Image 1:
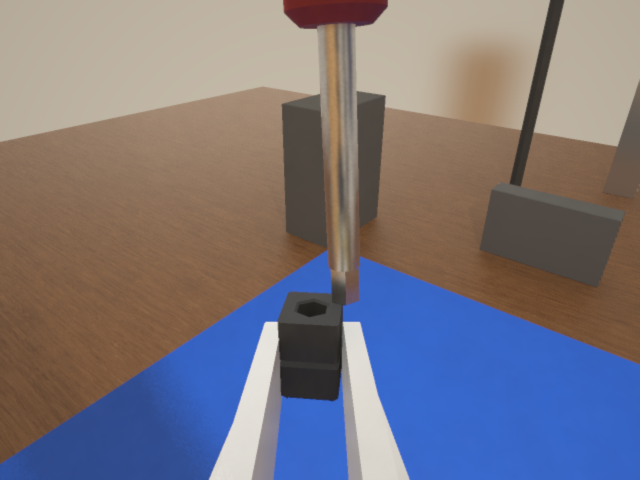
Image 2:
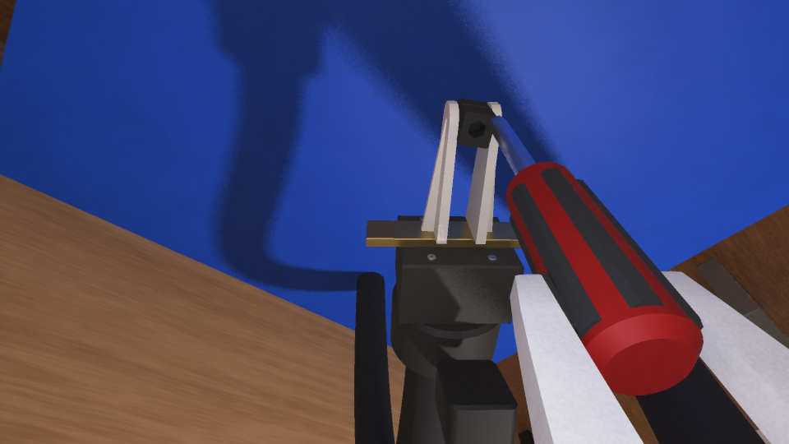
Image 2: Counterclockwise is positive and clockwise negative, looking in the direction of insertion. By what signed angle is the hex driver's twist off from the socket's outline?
+7°

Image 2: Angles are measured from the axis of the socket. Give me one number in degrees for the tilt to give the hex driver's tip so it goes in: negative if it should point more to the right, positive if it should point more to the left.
+3°

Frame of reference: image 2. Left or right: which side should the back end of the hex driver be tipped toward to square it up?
Right

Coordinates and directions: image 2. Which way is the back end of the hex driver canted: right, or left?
It's canted left.

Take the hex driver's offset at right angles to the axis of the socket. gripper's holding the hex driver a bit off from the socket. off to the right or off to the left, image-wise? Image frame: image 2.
to the right

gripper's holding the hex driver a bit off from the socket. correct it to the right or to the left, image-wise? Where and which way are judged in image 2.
to the left

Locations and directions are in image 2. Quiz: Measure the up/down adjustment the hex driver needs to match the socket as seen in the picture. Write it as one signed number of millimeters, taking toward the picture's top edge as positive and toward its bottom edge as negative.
-4 mm

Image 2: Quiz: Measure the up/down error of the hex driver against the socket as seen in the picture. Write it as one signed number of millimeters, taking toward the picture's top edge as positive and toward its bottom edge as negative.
+4 mm

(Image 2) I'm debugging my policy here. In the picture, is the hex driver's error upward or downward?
Upward
